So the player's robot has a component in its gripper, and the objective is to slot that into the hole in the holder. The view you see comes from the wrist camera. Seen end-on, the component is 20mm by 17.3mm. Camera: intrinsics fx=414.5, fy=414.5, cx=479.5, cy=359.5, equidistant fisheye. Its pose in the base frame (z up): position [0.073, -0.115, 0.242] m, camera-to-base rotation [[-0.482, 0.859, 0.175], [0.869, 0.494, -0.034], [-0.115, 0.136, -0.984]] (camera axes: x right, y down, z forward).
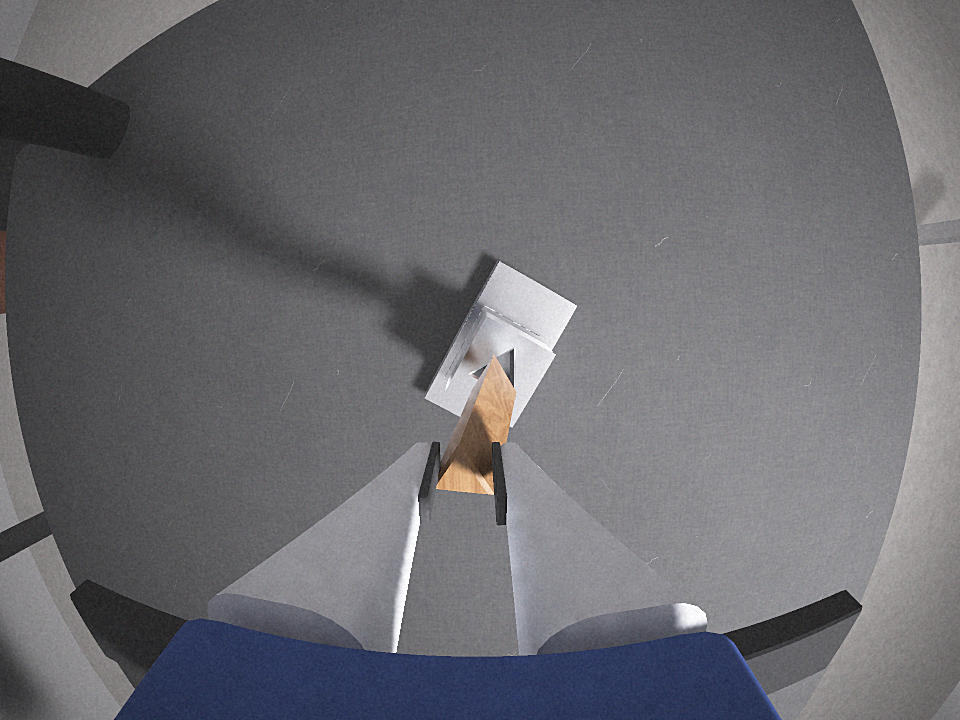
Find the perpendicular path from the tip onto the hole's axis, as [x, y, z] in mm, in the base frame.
[0.4, 4.1, -0.5]
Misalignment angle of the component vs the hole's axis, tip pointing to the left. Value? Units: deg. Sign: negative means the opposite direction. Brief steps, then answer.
Tip at (494, 378)
50 mm back along its center line: (474, 436)
If it were straight, that would be at (499, 415)
The difference has a component of 24.9 px to the left
At about 3.04 px/mm, that's 24.9 / 3.04 = 8.2 mm
Its back end leans asin(8.2 / 50) = 9° that way, so its tip points to the right
Answer: -9
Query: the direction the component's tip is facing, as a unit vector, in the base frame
[-0.22, -0.06, -0.97]
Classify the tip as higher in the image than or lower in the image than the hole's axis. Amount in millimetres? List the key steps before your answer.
Tip at (494, 378), hole at (500, 373)
Gap along the axis ≈ 18.1 mm
Pushed straight in, it lands at (493, 368)
Its miss has a component of 4.7 px toward the top of the picture
Scale that way ≈ 2.01 px/mm
Offset = 4.7 / 2.01 = 2.3 mm
Answer: 2.3 mm higher
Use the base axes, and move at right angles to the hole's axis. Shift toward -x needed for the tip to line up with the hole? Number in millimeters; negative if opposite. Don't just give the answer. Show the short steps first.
Move to the right ≈ 3.4 mm, along [-0.48, 0.87, -0.12]
Move toward the bottom of the picture ≈ 2.4 mm, along [0.88, 0.48, -0.06]
x: 3.4 × -0.48 + 2.4 × 0.88 = 0.5 mm
Answer: -0.5
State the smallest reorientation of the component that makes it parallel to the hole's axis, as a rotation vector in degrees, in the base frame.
[-4, -12, 2]
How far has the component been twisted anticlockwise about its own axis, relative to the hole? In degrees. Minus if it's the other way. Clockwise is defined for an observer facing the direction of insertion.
29
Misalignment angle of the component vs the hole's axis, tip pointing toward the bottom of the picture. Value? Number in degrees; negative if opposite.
-9
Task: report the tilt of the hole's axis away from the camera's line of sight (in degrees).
14
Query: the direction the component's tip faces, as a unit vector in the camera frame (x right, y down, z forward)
[0.16, -0.35, 0.92]
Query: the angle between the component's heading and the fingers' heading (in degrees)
14
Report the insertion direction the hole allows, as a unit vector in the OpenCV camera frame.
[0.00, -0.20, 0.98]
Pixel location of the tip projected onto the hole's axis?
(502, 383)
